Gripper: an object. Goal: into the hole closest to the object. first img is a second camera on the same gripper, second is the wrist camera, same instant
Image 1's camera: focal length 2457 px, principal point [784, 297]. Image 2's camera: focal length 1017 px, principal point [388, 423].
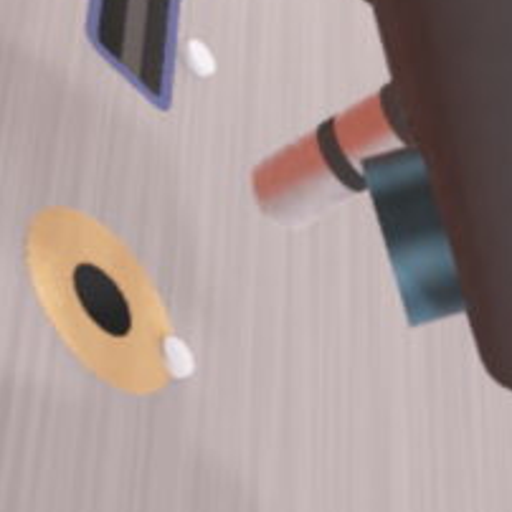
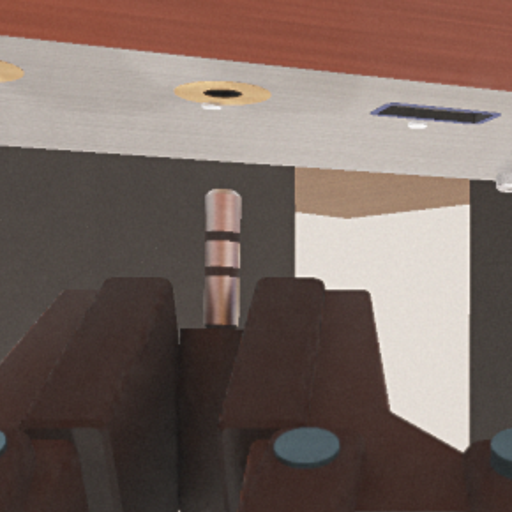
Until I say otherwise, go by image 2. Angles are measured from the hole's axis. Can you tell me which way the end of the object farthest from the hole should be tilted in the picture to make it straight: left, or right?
Right
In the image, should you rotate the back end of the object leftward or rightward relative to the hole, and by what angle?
Rightward, 1.7°
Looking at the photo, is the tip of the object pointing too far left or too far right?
It's pointing too far right.
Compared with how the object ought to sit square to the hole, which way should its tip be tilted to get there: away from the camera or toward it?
Toward it
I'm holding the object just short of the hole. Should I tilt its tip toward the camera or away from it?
Toward the camera.
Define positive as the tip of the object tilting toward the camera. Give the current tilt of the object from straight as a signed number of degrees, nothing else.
-1.5
